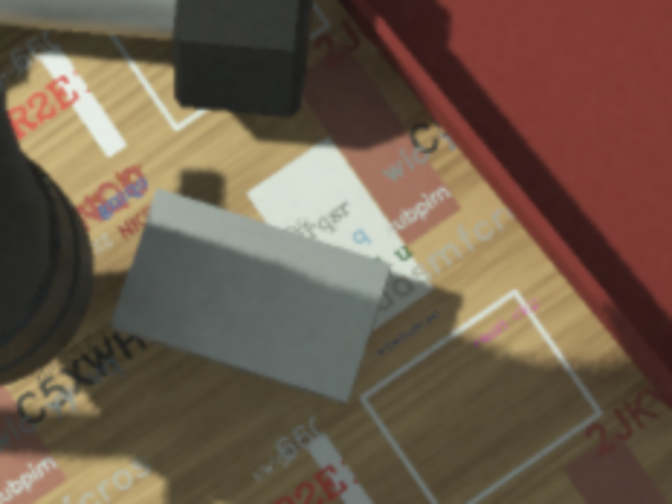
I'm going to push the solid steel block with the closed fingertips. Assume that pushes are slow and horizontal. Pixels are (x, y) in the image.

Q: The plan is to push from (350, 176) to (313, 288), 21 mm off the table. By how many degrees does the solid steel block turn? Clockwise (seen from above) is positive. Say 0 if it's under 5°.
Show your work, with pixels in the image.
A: In the image, it goes mostly down.
The center of mass is at (253, 298).
The push's line passes right of the center of mass.
Pushing down, right of the center of mass, turns it clockwise.
Answer: 25
